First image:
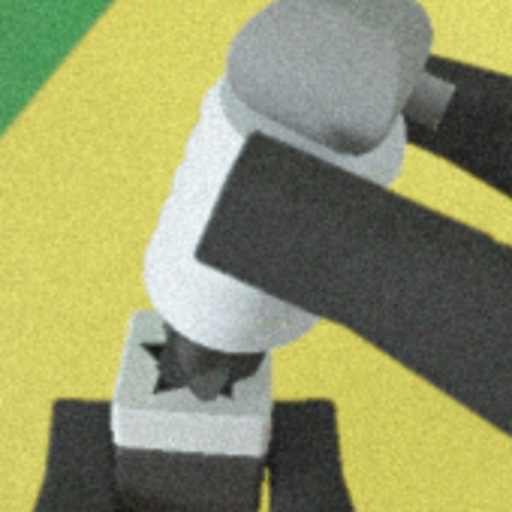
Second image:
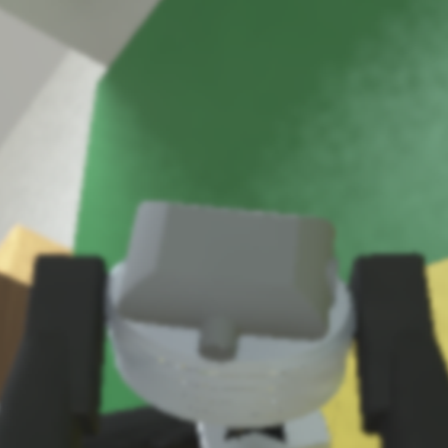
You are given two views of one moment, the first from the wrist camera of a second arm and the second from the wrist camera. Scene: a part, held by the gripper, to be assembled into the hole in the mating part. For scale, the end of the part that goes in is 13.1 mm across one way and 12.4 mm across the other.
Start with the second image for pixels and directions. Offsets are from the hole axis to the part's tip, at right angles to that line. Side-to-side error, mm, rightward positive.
-5 mm

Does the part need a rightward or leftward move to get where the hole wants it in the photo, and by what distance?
Rightward, 5 mm

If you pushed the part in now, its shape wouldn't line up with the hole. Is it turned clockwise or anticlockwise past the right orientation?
It's turned clockwise past it.

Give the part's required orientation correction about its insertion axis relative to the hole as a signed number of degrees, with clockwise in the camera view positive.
-18°

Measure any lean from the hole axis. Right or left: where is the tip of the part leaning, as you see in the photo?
left

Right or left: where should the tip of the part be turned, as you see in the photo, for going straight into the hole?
right

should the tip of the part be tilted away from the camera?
no

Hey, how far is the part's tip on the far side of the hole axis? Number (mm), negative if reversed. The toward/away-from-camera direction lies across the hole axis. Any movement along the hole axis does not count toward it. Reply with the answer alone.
0

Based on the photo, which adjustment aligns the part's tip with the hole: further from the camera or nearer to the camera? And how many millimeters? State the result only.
0 mm
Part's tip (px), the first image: (193, 377)
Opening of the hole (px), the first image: (197, 360)
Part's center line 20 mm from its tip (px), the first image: (251, 253)
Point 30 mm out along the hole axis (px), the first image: (203, 156)
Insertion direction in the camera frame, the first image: [-0.02, 0.89, 0.45]
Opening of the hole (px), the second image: (259, 411)
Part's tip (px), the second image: (230, 410)
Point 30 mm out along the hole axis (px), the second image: (246, 281)
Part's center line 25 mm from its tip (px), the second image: (229, 344)
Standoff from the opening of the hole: 1 mm
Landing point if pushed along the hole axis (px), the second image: (230, 415)
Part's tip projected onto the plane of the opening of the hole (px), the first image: (193, 385)
